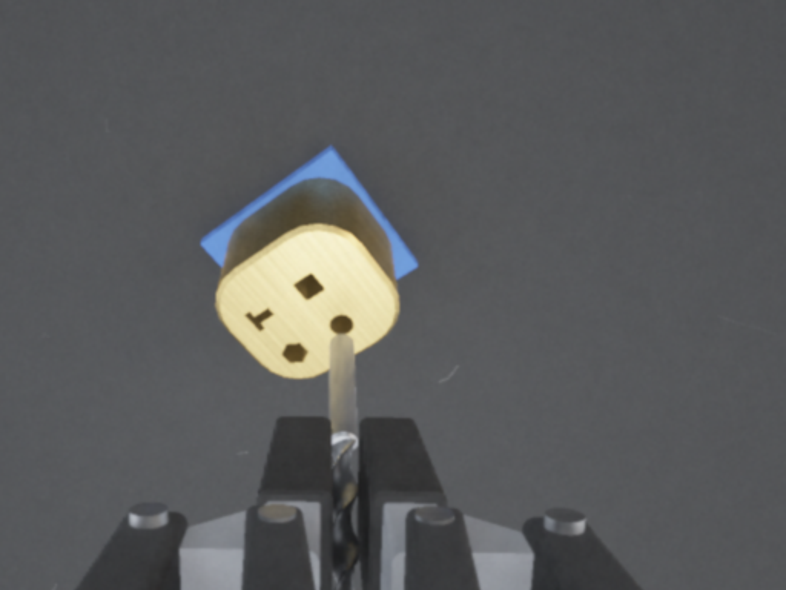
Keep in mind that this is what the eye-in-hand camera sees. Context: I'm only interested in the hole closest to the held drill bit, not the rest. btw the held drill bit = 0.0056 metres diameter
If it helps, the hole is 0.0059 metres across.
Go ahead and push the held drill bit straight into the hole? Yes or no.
Yes. It's lined up and straight, so slide it straight in.
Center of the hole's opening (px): [341, 324]
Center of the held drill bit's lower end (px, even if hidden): [341, 342]
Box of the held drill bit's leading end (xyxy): [332, 334, 351, 350]
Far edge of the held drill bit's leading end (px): [341, 350]
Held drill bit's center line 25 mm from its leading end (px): [342, 412]
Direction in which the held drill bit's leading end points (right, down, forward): [0.02, -0.64, 0.77]
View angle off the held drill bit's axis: 35.0°
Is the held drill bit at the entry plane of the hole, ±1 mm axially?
No
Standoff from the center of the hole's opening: 7.2 mm
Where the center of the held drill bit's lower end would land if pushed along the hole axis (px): [341, 325]
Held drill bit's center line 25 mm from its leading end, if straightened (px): [342, 413]
